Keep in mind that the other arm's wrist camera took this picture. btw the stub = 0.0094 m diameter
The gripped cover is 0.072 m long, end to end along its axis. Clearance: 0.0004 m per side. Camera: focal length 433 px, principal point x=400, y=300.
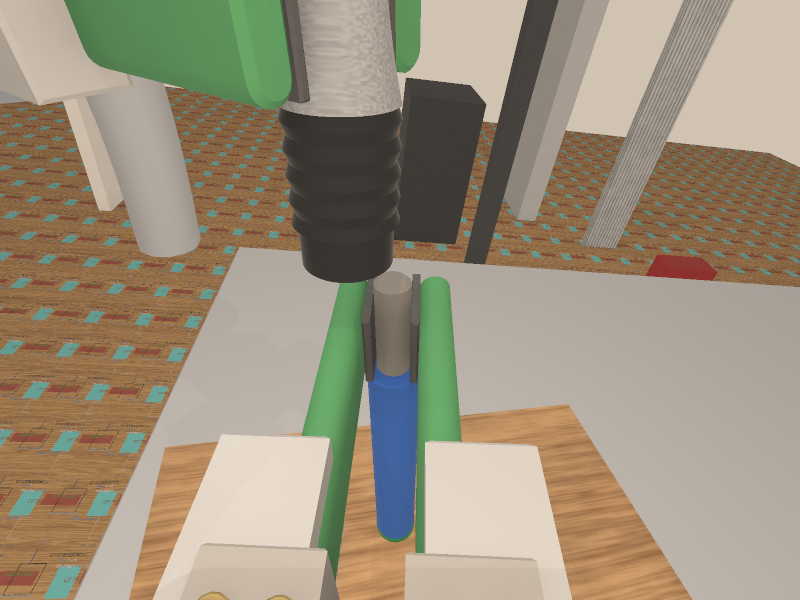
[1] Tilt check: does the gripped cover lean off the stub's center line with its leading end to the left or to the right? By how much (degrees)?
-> 2° left
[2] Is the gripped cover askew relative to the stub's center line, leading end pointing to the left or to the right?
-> left
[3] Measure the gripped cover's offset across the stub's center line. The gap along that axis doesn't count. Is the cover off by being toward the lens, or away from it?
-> Toward the lens, 5.3 mm.
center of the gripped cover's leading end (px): x=348, y=259
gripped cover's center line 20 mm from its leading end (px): x=343, y=167
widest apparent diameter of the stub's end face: 29 px
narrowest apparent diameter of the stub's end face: 17 px
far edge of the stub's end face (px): x=391, y=271
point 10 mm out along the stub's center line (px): x=392, y=242
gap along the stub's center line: 9.5 mm
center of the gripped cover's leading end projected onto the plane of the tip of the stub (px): x=351, y=294
